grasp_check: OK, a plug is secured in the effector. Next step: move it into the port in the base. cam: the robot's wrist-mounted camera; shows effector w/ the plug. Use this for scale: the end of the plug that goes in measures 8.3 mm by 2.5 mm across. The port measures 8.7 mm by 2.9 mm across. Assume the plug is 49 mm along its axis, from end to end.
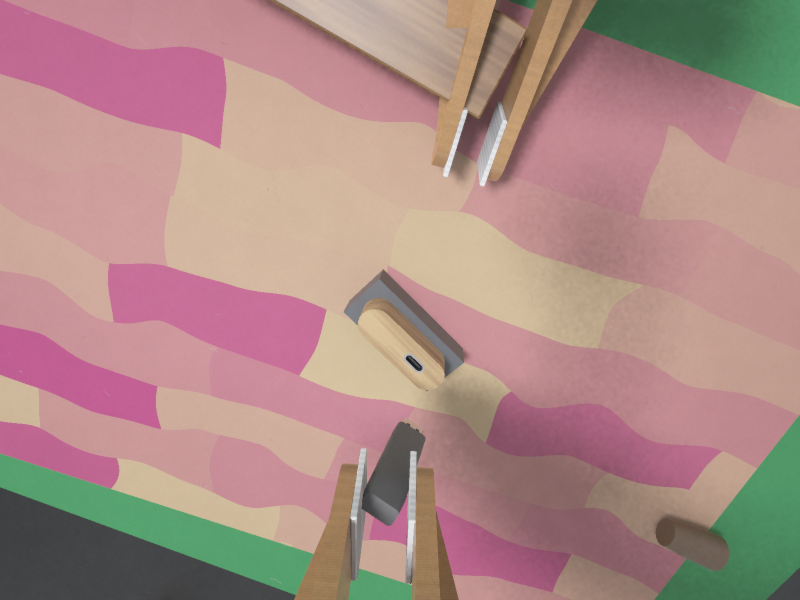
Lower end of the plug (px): [413, 425]
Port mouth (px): [414, 363]
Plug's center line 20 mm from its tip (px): [401, 453]
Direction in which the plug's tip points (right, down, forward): [0.21, -0.19, 0.96]
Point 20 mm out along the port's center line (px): [410, 389]
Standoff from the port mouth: 30 mm
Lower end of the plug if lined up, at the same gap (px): [408, 405]
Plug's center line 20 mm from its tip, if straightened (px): [408, 463]
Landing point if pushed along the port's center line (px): [417, 381]
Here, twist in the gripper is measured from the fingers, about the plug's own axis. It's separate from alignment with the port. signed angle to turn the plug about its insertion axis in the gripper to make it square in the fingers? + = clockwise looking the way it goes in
-28°
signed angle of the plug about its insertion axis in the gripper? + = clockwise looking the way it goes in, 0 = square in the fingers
+28°
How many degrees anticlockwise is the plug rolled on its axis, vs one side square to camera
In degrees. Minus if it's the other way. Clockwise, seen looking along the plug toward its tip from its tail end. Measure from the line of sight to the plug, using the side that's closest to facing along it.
-10
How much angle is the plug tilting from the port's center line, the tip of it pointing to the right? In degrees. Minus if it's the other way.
8
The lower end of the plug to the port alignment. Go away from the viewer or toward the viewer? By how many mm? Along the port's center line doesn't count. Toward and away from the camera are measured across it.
8 mm toward
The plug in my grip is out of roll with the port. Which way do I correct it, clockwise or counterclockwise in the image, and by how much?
Clockwise, by 17°.
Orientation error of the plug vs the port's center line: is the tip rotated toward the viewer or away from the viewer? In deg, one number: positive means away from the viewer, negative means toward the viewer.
9
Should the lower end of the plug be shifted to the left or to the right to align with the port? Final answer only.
Left
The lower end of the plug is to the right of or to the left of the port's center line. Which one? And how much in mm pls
2 mm right
